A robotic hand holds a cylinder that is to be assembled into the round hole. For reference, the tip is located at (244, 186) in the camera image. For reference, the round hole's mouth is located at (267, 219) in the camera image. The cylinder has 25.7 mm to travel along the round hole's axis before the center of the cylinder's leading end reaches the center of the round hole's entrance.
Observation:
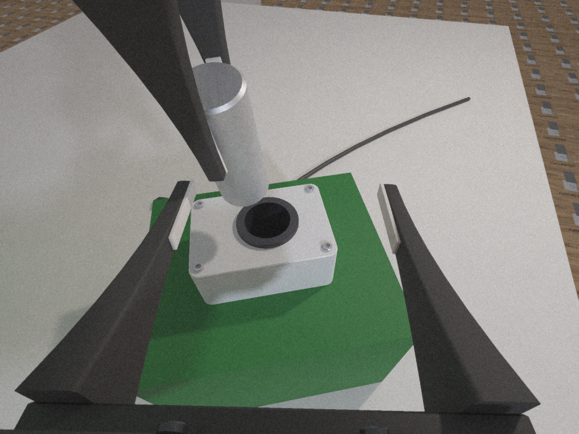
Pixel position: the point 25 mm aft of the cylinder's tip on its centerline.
(233, 155)
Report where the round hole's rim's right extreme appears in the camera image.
(289, 215)
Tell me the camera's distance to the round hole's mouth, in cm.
17.9 cm
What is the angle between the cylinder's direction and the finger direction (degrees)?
14
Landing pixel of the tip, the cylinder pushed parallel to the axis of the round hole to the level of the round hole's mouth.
(251, 218)
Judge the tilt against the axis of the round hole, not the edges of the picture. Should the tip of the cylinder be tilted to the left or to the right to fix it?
The tip should be tilted to the left.
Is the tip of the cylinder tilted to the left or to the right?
The tip is tilted to the right.
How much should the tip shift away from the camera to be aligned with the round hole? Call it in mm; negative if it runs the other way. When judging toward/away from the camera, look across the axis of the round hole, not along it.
-2.8
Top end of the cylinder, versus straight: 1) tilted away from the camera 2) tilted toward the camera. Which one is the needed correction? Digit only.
1
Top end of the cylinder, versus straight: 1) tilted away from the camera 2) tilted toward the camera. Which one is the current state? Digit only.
2
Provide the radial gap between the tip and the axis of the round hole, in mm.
9.4
